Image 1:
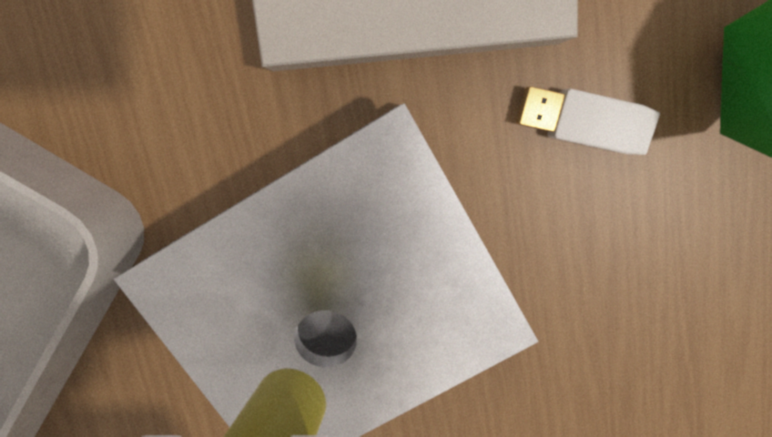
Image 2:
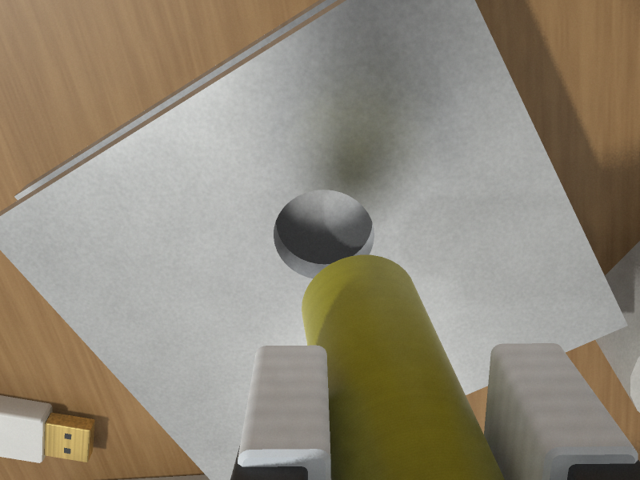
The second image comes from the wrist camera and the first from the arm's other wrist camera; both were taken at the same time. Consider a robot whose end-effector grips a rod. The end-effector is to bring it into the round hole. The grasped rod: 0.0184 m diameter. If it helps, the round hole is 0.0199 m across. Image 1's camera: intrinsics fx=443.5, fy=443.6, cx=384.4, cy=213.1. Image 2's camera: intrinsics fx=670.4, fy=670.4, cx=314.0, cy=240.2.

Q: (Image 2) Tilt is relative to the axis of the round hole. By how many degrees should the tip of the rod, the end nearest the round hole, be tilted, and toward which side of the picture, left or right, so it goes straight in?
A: 7.9° to the right
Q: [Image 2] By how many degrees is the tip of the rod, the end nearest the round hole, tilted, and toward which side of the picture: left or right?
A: 7.9° to the left
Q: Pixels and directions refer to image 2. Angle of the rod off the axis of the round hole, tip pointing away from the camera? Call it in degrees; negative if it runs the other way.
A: -1.6
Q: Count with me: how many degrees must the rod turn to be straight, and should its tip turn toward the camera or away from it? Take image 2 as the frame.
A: 1.6 degrees, away from the camera.
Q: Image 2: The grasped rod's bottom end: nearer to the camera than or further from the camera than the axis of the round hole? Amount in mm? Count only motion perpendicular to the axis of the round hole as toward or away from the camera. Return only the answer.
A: 1.8 mm nearer
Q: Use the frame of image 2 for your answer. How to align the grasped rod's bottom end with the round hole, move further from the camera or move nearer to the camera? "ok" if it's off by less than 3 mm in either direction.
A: ok
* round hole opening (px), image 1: (325,339)
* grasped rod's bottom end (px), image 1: (291,401)
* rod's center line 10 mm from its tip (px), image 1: (277,427)
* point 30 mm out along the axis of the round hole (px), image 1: (312,399)
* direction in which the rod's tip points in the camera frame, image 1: [0.12, -0.20, 0.97]
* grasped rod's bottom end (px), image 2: (359,305)
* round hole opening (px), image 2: (323,236)
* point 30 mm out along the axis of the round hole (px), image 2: (322,322)
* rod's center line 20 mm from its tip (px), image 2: (386,389)
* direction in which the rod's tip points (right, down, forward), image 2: [-0.12, -0.47, 0.87]
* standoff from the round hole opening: 28.0 mm
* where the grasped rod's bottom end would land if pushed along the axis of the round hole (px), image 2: (353,227)
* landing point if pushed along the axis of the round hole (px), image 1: (307,345)
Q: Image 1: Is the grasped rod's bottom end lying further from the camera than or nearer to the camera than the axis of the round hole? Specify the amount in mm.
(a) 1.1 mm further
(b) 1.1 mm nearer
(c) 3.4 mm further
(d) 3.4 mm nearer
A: c
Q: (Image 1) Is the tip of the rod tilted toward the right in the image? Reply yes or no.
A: yes
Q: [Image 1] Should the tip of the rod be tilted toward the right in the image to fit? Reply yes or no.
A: no
